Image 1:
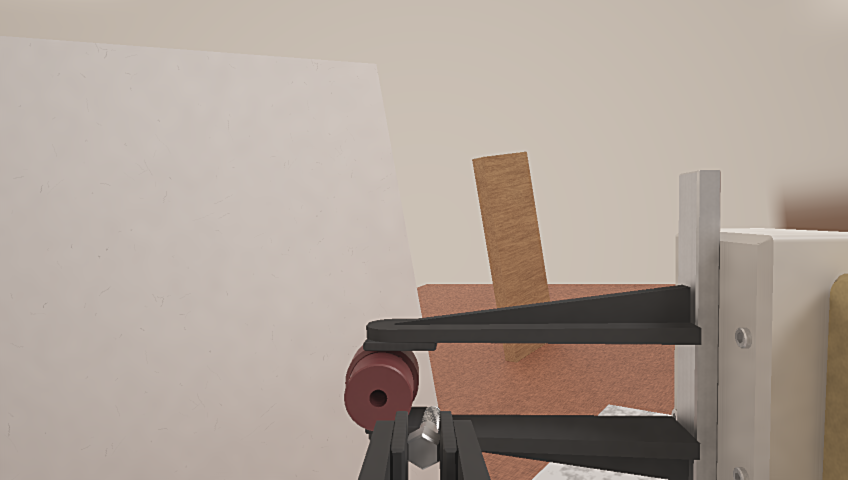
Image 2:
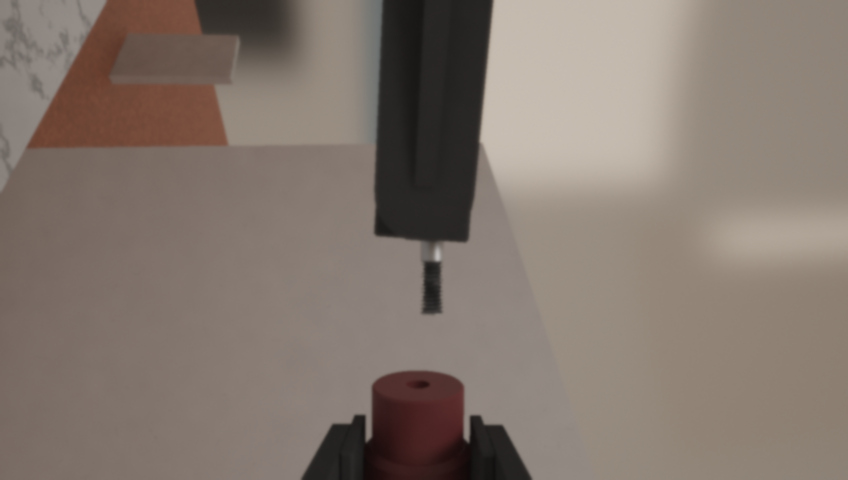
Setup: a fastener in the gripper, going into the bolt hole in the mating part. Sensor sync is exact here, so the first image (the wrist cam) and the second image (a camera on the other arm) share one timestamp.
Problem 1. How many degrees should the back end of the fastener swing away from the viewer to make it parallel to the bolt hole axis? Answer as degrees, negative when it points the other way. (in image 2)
-7
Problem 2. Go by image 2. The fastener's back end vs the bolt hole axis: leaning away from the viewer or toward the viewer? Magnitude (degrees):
7° away
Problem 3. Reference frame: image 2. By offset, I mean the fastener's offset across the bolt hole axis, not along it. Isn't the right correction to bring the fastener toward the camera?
No
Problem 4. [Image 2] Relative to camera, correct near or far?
Far
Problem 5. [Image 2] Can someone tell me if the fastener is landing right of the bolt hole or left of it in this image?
It's landing right of it.
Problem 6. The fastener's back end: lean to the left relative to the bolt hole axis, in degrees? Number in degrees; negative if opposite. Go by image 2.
0
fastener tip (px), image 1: (433, 414)
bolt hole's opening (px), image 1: (378, 398)
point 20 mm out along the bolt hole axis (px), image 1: (370, 431)
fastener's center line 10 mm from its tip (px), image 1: (427, 432)
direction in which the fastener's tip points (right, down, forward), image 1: [0.13, -0.05, 0.99]
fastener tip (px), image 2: (432, 314)
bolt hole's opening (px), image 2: (418, 384)
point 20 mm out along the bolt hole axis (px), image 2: (419, 280)
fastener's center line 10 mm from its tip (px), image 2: (432, 253)
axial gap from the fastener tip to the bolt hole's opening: 16.5 mm
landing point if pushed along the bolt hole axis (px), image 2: (430, 413)
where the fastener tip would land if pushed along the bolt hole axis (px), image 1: (431, 389)
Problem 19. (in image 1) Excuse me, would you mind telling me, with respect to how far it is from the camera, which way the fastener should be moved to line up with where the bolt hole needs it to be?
Farther from the camera
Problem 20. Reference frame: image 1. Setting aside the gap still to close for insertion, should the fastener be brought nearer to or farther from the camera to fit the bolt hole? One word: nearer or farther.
farther
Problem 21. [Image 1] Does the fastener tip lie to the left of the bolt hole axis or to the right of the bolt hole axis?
right
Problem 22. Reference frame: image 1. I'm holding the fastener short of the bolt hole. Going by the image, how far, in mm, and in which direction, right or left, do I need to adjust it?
13.5 mm, left
